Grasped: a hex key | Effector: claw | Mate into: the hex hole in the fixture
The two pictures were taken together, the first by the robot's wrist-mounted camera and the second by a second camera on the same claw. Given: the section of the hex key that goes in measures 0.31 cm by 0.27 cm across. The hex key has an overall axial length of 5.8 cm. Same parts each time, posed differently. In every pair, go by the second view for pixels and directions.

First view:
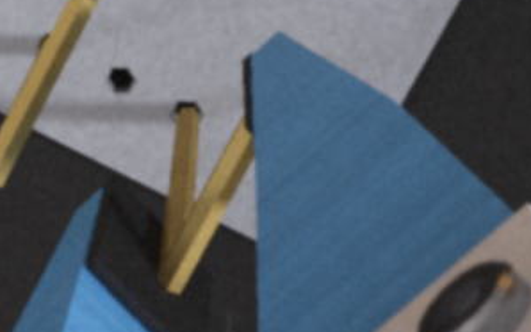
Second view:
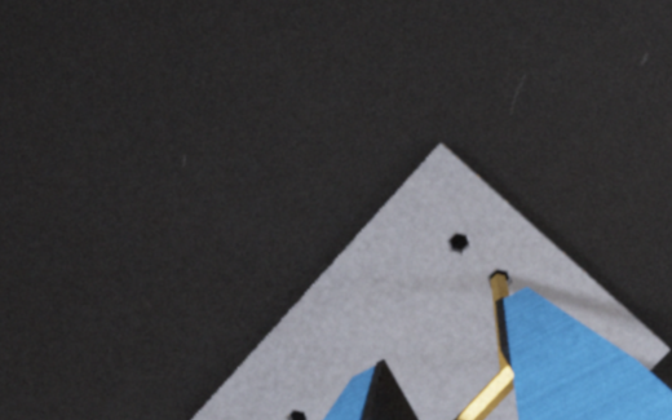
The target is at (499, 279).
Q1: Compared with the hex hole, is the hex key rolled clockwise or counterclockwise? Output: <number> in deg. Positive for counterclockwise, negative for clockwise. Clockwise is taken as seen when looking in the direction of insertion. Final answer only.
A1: 0
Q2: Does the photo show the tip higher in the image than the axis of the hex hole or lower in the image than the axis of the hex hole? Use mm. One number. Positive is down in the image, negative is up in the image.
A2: 0.0
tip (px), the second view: (498, 281)
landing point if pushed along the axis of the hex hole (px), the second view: (498, 279)

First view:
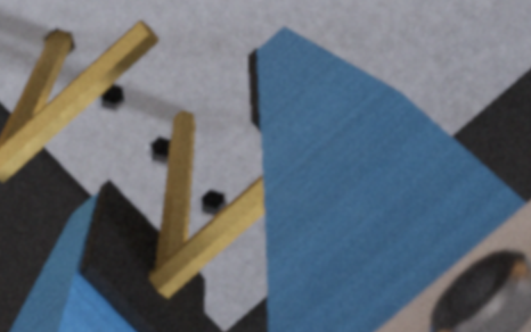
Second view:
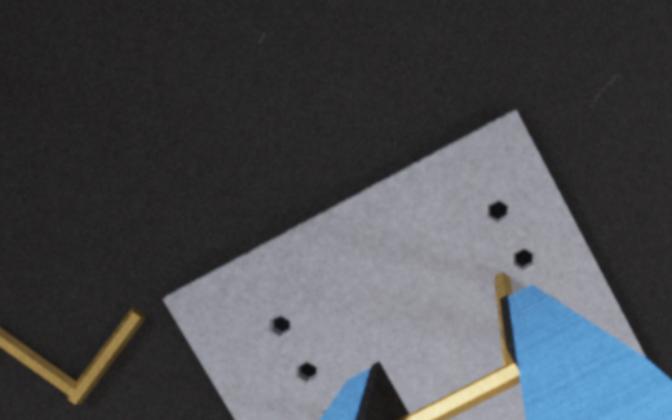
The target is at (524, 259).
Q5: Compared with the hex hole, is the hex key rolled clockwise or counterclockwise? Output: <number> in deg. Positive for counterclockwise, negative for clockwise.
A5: 0
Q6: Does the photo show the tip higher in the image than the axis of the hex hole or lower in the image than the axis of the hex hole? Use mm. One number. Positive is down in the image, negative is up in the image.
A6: 3.6
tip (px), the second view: (502, 280)
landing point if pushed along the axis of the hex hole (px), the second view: (501, 278)

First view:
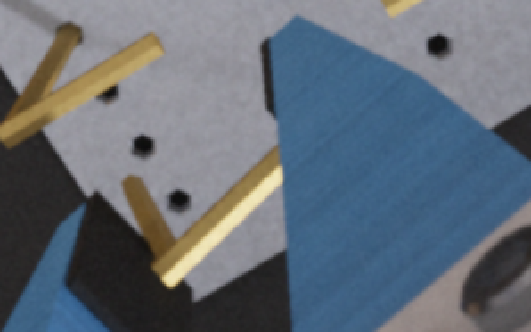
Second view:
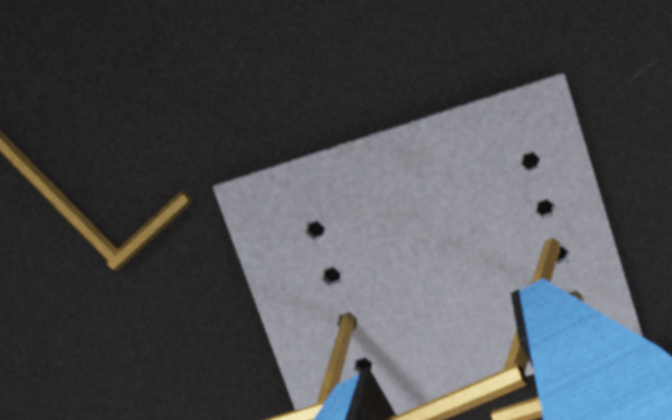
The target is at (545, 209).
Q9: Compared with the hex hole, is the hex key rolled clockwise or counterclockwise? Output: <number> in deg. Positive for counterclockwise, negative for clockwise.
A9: 10
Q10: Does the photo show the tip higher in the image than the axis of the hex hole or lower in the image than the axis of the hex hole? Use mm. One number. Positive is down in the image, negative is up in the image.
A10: 1.9
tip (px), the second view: (552, 245)
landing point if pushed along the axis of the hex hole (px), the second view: (540, 218)

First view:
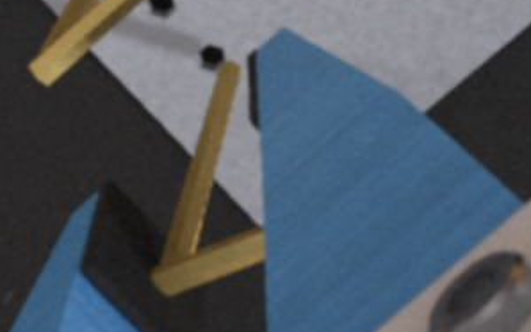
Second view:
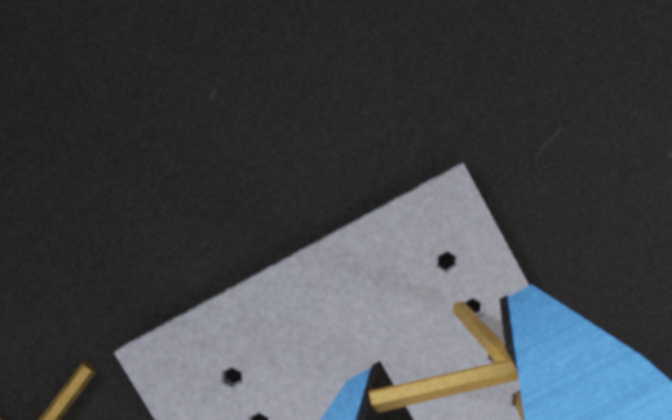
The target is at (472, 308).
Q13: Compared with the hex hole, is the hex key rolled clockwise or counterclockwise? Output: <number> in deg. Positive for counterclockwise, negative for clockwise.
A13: -17
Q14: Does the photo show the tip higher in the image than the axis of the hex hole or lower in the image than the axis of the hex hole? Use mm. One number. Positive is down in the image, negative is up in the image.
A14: -0.9
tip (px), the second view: (460, 309)
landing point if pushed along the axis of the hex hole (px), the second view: (458, 304)

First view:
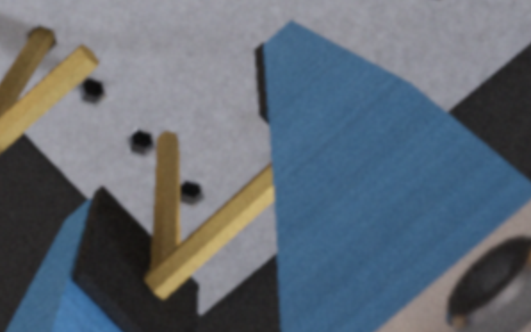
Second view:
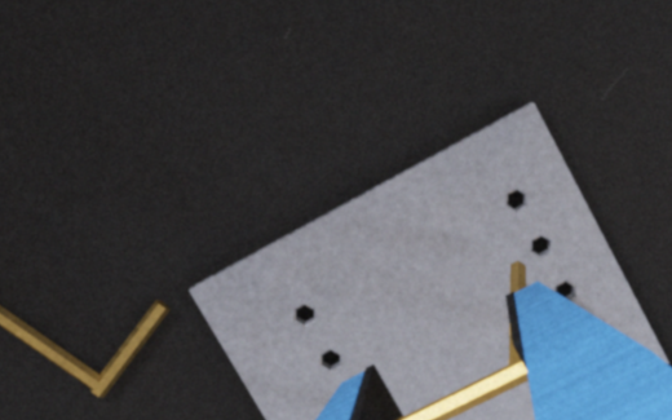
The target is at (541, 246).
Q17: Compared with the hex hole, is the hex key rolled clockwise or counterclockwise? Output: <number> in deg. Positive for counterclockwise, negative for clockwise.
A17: 0
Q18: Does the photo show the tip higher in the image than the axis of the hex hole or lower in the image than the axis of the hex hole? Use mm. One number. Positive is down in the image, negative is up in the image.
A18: 2.4
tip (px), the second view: (517, 268)
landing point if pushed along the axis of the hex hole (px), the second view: (512, 259)

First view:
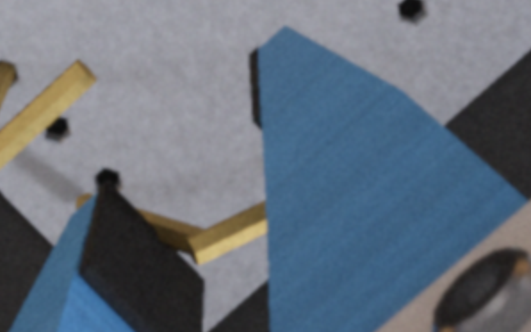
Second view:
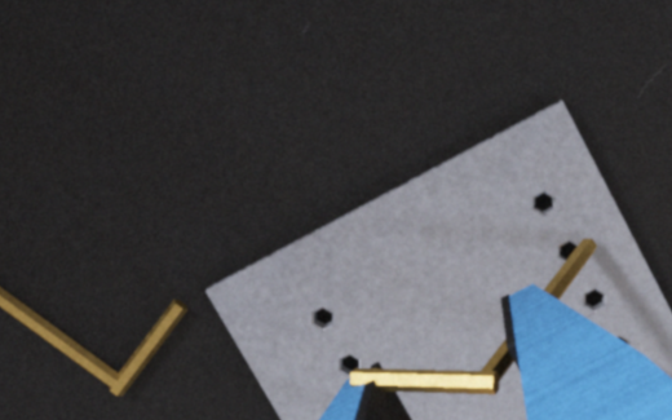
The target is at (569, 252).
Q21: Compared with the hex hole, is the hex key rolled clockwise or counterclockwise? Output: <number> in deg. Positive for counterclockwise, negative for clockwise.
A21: -21
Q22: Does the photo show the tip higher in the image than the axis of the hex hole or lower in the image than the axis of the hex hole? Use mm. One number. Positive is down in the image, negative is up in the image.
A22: -1.7
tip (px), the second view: (588, 245)
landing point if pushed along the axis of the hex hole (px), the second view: (588, 243)
